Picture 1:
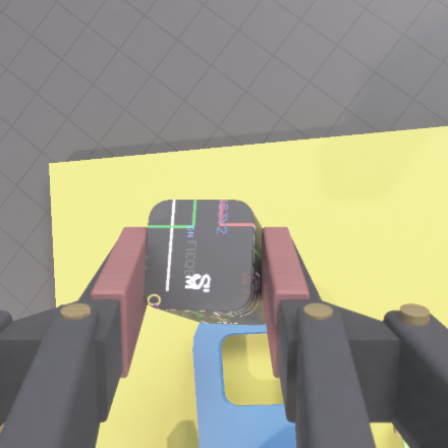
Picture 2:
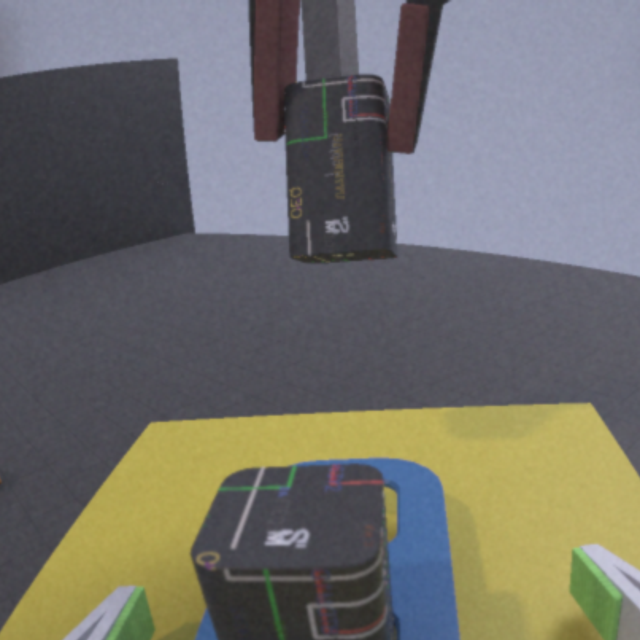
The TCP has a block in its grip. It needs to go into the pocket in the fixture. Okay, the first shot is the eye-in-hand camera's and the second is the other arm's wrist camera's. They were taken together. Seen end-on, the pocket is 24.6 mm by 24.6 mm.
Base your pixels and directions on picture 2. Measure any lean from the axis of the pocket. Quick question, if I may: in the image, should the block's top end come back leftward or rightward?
It should come back 1.8° leftward.

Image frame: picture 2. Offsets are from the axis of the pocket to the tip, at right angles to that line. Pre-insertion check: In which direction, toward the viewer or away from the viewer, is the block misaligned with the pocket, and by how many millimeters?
Away from the viewer, 37.0 mm

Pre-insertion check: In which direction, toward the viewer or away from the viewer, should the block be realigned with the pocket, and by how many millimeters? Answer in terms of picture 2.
Toward the viewer, 37.0 mm

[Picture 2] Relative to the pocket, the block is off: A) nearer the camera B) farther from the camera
B

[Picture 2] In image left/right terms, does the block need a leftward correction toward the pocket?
Yes

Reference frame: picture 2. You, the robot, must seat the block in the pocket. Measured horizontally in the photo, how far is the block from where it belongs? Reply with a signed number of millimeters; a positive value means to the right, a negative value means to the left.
+6.5 mm

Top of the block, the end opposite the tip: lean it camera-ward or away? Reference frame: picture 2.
Camera-ward

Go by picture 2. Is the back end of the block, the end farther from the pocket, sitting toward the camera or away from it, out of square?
Away from it
